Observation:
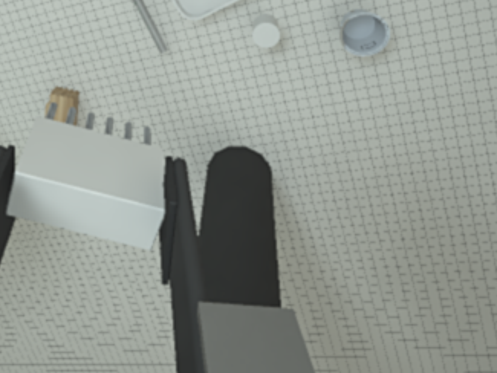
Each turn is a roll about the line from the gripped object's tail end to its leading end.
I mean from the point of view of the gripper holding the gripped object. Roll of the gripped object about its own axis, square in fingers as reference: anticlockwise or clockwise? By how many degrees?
Clockwise, 12°
